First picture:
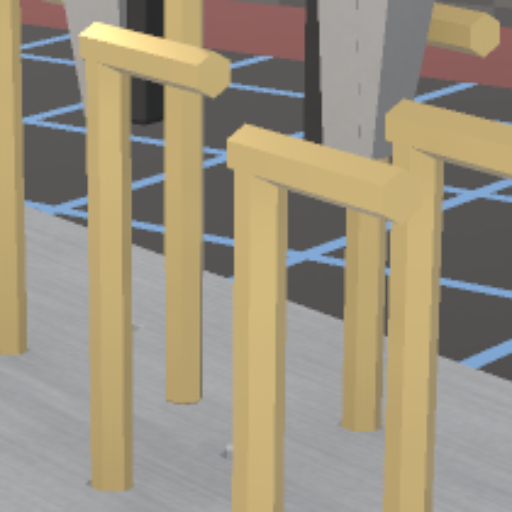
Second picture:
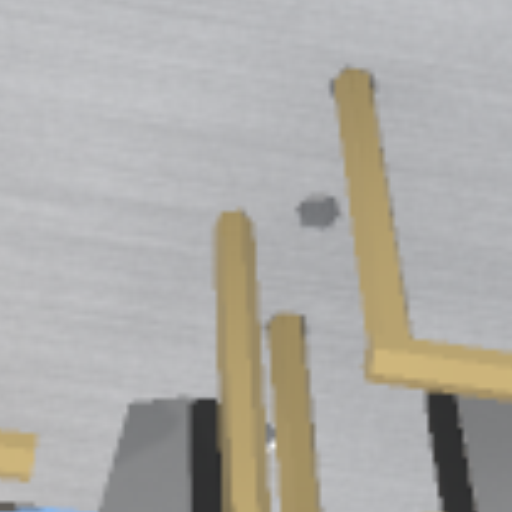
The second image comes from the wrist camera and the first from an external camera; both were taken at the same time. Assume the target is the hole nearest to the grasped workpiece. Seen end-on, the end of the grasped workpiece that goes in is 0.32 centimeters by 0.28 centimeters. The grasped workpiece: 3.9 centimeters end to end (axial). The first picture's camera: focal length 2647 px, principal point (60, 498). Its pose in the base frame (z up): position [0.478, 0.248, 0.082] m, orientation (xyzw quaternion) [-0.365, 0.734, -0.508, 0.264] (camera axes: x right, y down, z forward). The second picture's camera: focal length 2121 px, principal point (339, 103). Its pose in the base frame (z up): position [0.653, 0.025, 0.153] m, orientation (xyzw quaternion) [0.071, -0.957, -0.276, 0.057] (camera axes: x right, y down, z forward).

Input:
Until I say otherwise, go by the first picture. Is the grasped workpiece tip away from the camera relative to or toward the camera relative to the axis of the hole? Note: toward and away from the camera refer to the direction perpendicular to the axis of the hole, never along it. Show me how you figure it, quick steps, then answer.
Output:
The first picture: leading end at (184, 399), hole at (240, 452)
The second picture: leading end at (233, 223), hole at (319, 213)
Let g be the gap along the axis, d the offset away from the first picture's camera, and s the offset to the right in the first picture
s ≈ -4.5 mm
In the first picture it looks 4.2 mm out along the axis: 0.94 g + 0.33 d = 4.2
In the second picture it looks 0.1 mm out along the axis: 0.58 g - 0.66 d - 0.48 s = 0.1
Solving: g = 2.6 mm, d = 5.4 mm
Answer: away
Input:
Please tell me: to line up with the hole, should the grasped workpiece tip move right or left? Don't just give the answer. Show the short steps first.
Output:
Leading end at (184, 399), hole at (240, 452)
Gap along the axis ≈ 2.6 mm
Pushed straight in, it lands at (184, 430)
Its miss has a component of 56.7 px left
Scale that way ≈ 12.62 px/mm
Offset = 56.7 / 12.62 = 4.5 mm
Answer: right
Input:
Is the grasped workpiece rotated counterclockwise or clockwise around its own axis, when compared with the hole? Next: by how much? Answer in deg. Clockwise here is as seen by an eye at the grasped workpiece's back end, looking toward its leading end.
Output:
Hard to tell from this view: probably between 12° counterclockwise and 41° counterclockwise. A closer look or another angle would help.
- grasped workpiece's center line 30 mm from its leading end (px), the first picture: (184, 24)
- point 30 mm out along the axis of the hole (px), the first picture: (243, 72)
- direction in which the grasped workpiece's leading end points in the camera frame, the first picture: [0.01, 0.94, 0.34]
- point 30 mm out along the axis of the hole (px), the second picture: (346, 465)
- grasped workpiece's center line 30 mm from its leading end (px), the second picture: (245, 482)
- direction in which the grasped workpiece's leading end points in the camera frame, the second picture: [-0.07, -0.53, 0.84]
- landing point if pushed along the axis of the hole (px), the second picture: (232, 205)
